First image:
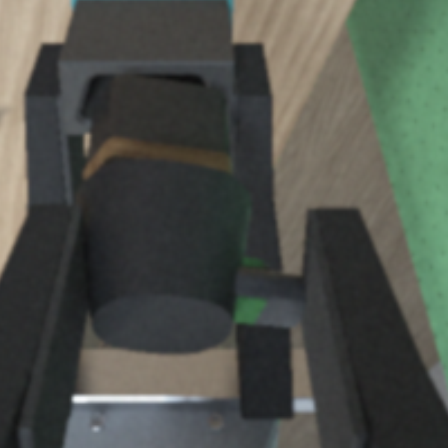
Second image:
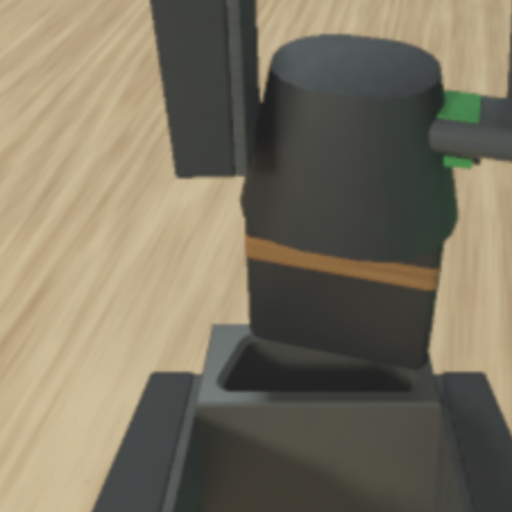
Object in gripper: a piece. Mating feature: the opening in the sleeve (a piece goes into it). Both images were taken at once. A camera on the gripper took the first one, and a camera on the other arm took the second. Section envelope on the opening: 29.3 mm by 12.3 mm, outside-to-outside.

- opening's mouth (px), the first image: [147, 100]
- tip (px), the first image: [165, 99]
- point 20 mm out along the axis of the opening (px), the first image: [142, 166]
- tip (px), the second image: [342, 328]
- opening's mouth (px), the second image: [318, 360]
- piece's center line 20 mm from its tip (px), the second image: [347, 231]
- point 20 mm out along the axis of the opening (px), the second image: [318, 252]
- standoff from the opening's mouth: 3.7 mm
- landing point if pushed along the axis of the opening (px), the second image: [341, 347]
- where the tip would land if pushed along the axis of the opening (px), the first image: [165, 88]
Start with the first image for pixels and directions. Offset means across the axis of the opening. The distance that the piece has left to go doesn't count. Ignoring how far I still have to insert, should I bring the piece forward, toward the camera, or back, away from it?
I should bring it back.
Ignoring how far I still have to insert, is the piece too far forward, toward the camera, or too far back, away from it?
It's too far forward.
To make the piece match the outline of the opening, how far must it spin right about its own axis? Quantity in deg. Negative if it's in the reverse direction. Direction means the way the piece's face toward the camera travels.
-14
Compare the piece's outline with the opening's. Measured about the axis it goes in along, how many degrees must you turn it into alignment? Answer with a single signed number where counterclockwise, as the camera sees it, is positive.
+14 degrees
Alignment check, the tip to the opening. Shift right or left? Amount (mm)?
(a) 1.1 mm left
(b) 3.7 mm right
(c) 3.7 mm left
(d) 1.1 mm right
c
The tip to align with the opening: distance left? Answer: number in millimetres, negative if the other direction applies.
3.7
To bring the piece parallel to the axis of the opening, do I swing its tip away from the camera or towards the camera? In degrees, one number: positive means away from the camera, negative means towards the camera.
9
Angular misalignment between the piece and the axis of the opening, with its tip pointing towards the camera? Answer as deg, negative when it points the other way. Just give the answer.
9
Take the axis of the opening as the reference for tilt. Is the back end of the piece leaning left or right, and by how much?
Right, 2°
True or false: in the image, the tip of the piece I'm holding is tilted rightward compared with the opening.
False
